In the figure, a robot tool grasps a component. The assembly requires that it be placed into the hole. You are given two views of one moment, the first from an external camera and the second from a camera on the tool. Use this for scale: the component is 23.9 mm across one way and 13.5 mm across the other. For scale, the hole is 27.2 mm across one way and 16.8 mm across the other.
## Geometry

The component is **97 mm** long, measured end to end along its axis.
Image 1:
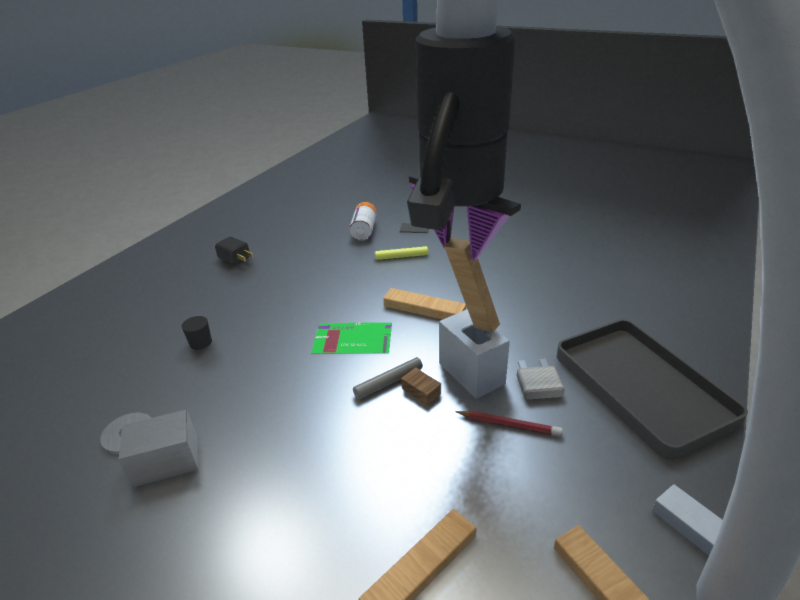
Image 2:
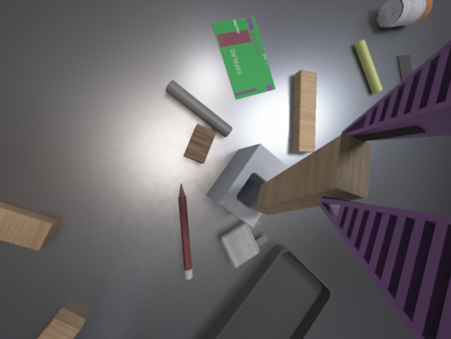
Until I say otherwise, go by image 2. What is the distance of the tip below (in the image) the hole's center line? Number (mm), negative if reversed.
4.5

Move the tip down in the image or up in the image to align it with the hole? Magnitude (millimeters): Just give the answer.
4.5 mm up

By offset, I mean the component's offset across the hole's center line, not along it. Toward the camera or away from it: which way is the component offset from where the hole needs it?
Away

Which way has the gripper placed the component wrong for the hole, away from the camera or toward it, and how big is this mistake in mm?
Away from the camera, 11.8 mm.

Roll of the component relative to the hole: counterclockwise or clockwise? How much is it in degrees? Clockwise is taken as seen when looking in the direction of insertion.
15° counterclockwise

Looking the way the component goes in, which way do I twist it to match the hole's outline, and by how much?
Clockwise, 15°

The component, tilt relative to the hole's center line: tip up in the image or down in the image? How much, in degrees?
14° down

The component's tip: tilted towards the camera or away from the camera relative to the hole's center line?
away

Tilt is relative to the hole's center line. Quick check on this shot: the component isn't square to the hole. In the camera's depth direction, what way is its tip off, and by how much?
Away from the camera, 11°
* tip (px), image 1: [486, 325]
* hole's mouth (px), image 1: [476, 334]
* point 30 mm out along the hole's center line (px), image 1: [477, 309]
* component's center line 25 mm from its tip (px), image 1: [480, 305]
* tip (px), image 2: [265, 199]
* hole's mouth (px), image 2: [251, 190]
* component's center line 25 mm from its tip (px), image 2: [277, 194]
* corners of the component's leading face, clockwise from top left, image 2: [261, 183], [275, 188], [269, 215], [254, 210]
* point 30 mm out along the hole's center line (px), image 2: [269, 194]
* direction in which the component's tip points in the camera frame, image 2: [-0.16, 0.28, 0.94]
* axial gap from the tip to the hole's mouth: 5.1 mm
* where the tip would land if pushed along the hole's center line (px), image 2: [262, 198]
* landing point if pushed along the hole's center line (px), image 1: [486, 329]
